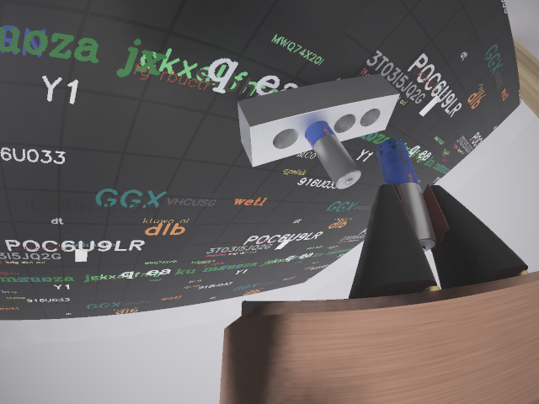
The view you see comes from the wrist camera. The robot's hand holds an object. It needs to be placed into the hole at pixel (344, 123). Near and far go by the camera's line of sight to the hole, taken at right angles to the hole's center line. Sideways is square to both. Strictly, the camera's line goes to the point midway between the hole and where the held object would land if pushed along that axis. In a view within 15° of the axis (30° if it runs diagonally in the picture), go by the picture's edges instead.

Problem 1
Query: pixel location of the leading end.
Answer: [390, 148]
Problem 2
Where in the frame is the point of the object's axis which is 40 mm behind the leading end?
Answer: [413, 224]
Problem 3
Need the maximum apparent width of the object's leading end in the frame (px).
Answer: 30 px
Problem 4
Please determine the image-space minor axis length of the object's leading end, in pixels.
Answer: 20 px
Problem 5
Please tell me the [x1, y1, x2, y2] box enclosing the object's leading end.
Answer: [376, 137, 404, 158]
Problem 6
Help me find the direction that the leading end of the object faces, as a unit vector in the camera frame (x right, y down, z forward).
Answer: [0.00, -0.83, 0.55]
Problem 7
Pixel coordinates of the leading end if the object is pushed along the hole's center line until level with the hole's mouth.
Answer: [351, 100]
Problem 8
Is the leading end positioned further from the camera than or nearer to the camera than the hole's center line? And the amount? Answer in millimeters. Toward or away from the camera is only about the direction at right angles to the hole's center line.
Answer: nearer, 13.5 mm
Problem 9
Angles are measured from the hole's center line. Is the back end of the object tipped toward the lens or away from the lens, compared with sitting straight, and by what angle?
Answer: Toward the lens, 16°
